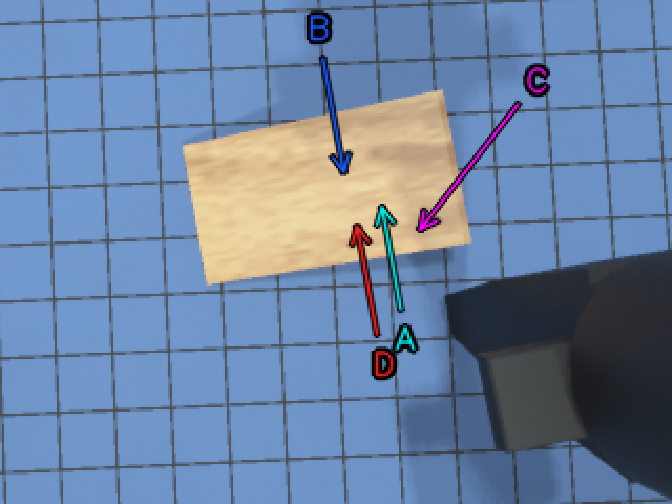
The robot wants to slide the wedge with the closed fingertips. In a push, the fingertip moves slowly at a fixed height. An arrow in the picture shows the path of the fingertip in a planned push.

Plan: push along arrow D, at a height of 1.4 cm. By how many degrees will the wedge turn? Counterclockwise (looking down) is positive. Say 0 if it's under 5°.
0
